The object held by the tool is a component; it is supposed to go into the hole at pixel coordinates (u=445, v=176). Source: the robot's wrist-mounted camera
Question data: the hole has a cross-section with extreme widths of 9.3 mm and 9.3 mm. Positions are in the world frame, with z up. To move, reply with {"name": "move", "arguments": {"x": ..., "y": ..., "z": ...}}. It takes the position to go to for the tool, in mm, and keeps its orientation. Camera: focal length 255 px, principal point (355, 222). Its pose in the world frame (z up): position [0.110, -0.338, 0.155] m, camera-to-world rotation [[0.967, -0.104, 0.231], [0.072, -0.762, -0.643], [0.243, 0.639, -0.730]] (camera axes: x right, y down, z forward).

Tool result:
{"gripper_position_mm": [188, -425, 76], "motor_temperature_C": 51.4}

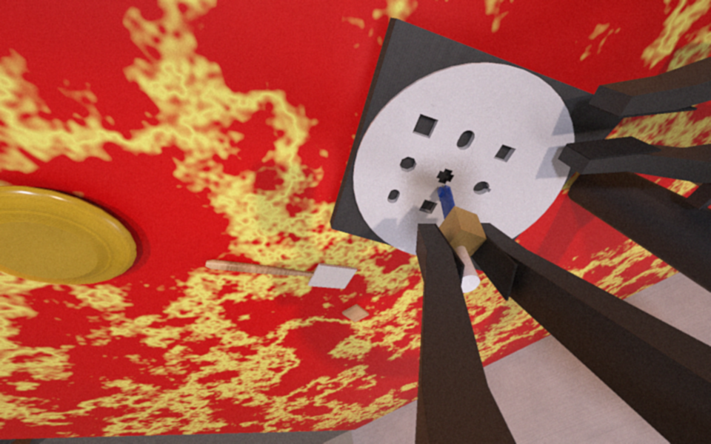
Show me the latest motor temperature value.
51.4 C
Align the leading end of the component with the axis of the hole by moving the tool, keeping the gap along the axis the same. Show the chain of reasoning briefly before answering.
Now at [188, -425, 76]
Move by [-1, 9, -1]
x: 188 - 1 = 187
y: -425 + 9 = -416
z: 76 - 1 = 75
Answer: {"name": "move", "arguments": {"x": 187, "y": -416, "z": 75}}
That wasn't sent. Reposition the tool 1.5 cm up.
{"name": "move", "arguments": {"x": 188, "y": -425, "z": 91}}
